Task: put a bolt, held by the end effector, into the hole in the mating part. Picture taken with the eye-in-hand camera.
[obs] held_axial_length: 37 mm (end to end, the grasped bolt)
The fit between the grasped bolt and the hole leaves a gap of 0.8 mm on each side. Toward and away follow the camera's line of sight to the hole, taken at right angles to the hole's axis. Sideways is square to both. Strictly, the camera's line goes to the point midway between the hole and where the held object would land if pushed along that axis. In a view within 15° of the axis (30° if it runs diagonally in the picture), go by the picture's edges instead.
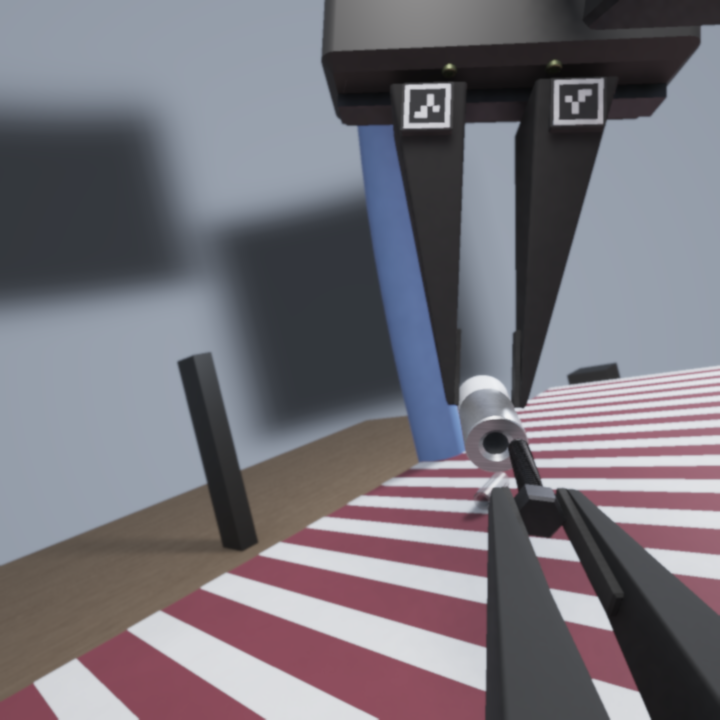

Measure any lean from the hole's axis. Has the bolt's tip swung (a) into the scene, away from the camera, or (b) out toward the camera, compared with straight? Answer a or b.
a
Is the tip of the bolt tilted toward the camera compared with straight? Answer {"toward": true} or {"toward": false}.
{"toward": false}
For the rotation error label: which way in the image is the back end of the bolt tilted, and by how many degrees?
Left, 3°
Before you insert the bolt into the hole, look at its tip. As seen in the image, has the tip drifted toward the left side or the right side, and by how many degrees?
The right side, 3 degrees
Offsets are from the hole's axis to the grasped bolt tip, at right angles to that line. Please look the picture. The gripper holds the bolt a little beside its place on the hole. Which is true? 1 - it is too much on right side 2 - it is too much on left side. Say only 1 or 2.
1
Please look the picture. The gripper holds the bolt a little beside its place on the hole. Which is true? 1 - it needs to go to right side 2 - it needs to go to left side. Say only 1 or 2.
2
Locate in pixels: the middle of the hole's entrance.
[496, 445]
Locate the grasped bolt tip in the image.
[518, 448]
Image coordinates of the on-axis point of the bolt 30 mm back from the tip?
[534, 501]
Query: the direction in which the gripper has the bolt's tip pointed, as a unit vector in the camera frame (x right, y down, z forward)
[0.21, -0.22, 0.95]
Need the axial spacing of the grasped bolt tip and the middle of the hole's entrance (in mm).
6 mm
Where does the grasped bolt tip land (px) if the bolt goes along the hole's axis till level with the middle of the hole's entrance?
[514, 438]
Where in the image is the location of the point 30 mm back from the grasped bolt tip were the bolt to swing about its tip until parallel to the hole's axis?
[545, 513]
